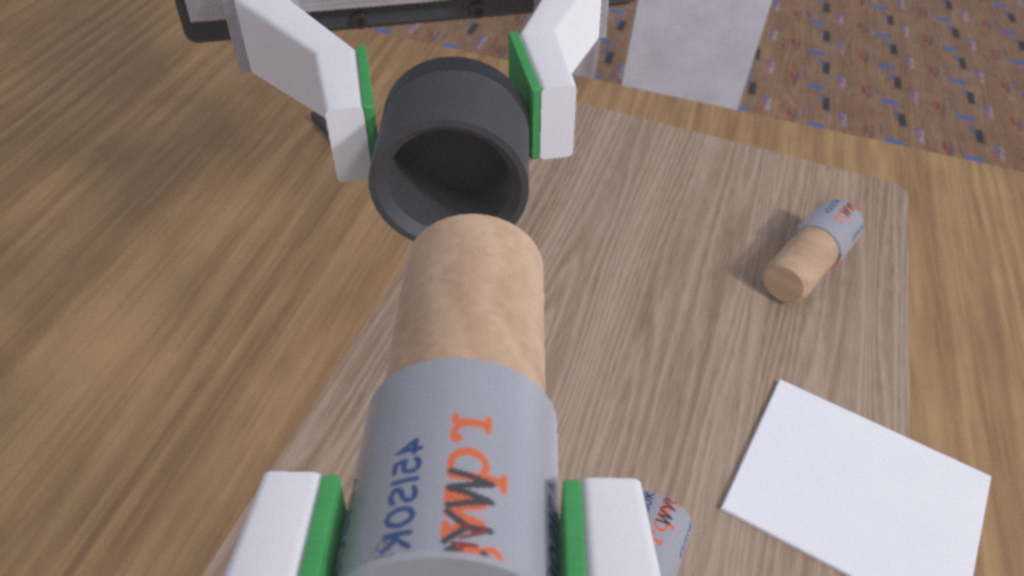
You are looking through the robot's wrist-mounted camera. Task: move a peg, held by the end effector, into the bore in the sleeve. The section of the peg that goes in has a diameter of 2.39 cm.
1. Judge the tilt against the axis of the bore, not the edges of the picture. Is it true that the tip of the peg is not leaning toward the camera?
Yes
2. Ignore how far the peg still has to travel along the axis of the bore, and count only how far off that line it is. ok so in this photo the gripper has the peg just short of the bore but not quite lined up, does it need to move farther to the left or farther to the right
farther to the left
